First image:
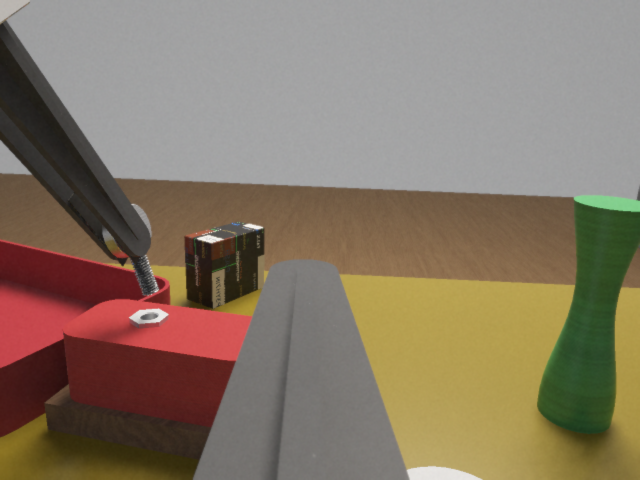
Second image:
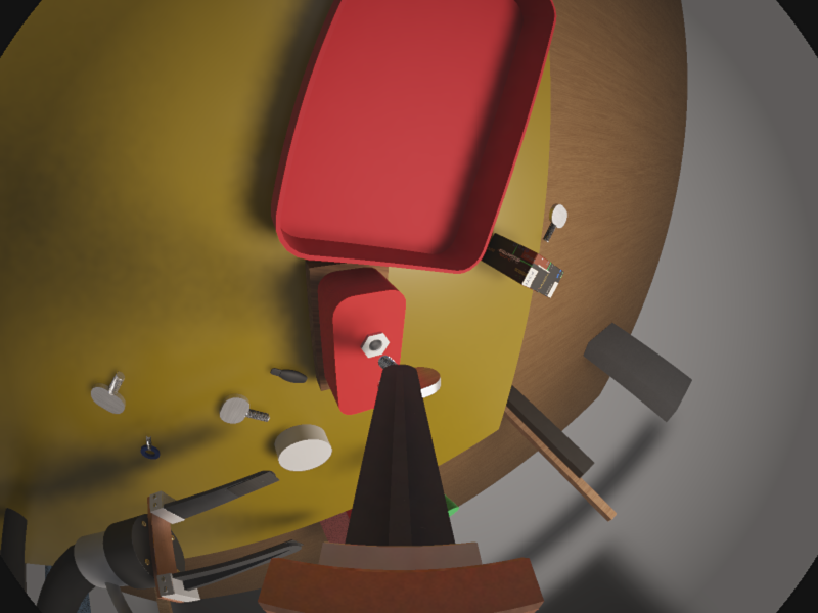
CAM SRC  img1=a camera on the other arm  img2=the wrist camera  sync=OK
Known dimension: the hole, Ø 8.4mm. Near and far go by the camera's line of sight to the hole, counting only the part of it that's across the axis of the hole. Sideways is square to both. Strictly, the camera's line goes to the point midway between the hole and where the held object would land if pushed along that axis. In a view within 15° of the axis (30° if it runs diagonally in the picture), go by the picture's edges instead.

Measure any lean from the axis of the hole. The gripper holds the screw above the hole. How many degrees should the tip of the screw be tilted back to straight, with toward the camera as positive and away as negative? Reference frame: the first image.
-8°
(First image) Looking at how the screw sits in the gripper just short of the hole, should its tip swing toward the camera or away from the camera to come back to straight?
Its tip should swing 8° away from the camera.
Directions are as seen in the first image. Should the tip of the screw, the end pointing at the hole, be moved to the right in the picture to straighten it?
No
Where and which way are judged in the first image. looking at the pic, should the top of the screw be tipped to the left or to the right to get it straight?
right
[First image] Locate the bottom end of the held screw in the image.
(151, 292)
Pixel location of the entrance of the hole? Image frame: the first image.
(149, 316)
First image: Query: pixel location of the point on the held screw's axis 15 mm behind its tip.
(140, 263)
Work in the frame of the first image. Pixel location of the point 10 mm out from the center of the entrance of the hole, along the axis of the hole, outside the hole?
(147, 296)
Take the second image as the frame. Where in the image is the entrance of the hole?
(375, 345)
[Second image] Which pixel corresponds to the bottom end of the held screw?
(384, 361)
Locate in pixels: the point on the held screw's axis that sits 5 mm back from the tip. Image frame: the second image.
(387, 364)
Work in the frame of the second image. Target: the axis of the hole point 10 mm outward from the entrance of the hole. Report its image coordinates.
(382, 355)
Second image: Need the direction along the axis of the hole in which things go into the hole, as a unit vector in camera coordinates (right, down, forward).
[-0.48, -0.48, 0.73]
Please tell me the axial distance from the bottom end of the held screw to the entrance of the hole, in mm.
13 mm
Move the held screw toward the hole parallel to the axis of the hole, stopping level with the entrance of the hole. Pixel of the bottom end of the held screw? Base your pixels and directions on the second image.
(375, 348)
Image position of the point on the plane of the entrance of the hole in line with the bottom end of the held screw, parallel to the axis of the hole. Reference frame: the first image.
(152, 316)
